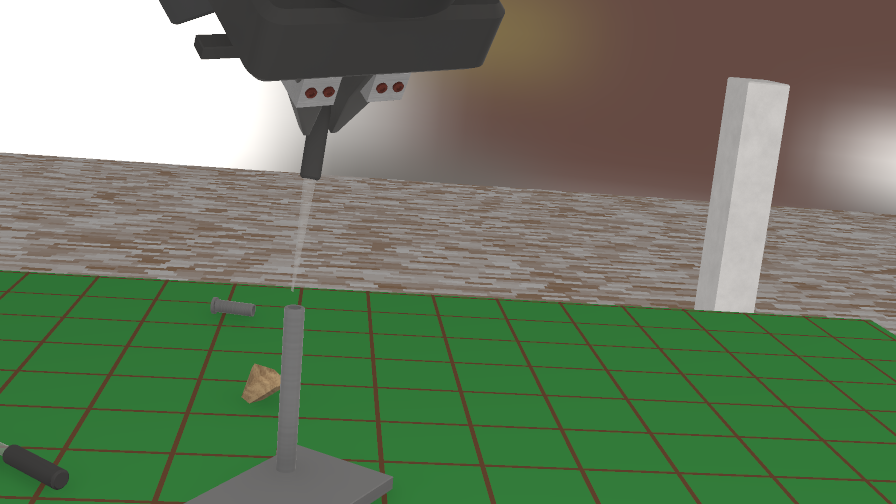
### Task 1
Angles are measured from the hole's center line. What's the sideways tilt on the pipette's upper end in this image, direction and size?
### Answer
Right, 5.8°
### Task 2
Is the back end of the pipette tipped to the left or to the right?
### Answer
right
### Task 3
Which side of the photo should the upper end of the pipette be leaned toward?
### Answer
The left.
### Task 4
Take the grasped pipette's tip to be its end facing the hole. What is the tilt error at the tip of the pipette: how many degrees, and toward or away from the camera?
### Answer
12.6° toward the camera
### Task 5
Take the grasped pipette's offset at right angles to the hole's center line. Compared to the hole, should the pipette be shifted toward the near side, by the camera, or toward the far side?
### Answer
Toward the near side, 2.7 mm.
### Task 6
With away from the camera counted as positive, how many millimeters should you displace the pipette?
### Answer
-2.7 mm
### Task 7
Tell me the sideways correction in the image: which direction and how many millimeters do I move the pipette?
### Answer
Right, 1.5 mm
